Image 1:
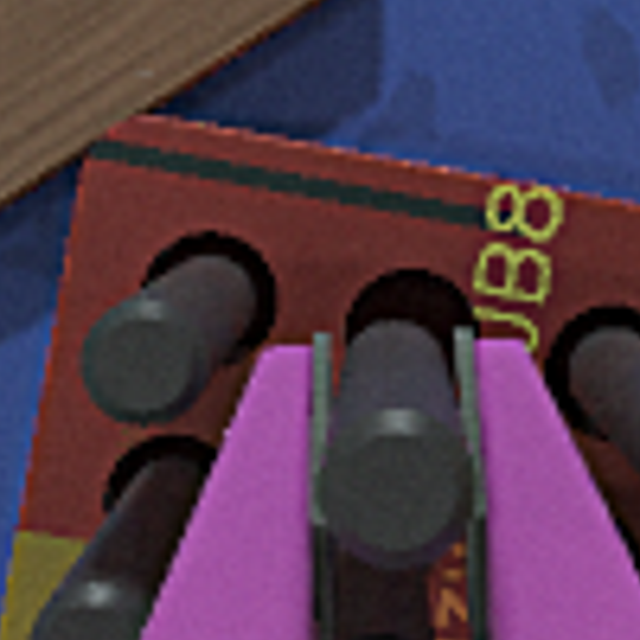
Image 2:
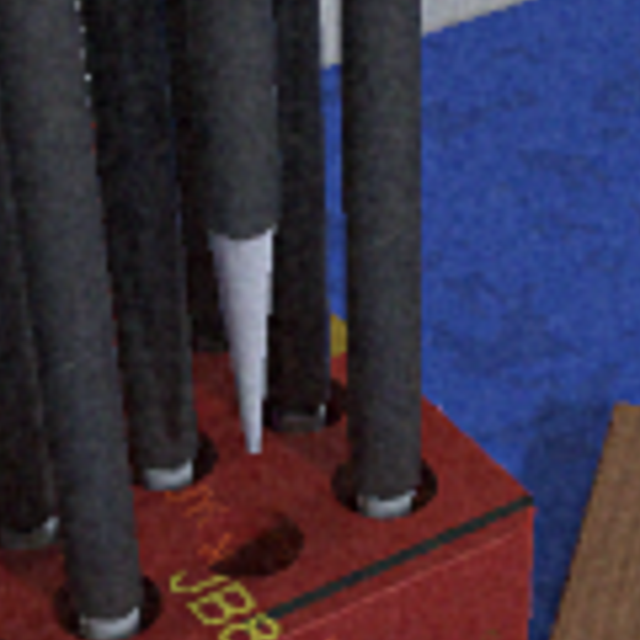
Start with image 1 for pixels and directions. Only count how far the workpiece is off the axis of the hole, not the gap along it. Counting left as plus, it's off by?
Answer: 1.6 mm
